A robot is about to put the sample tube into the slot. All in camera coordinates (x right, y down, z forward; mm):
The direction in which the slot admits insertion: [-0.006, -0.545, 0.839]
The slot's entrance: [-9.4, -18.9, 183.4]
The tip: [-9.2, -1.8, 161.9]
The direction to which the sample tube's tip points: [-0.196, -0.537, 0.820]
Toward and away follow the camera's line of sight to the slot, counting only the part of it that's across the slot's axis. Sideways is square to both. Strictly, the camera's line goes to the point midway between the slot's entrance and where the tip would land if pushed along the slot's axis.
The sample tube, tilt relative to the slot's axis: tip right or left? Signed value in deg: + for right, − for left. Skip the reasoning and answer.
-11
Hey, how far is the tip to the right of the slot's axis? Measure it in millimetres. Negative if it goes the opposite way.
+0.3
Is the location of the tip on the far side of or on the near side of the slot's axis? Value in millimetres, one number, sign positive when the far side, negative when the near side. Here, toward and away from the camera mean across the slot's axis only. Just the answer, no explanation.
+2.6
